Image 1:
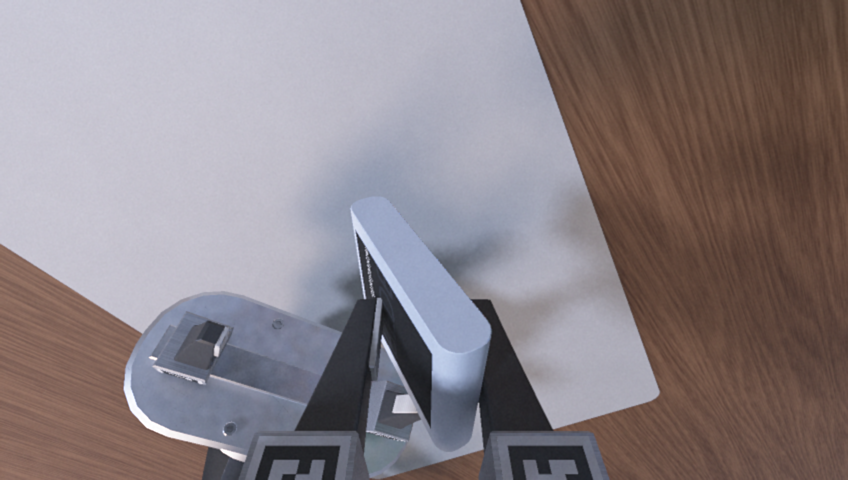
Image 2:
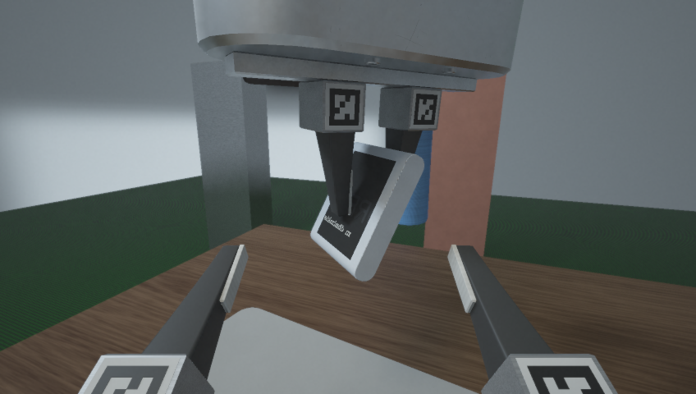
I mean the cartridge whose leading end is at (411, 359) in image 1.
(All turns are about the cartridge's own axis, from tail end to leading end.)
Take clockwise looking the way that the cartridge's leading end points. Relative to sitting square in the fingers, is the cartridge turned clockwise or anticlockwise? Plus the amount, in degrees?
28° anticlockwise

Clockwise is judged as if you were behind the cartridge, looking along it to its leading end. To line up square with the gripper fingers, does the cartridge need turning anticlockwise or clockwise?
Clockwise

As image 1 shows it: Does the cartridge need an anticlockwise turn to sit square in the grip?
No
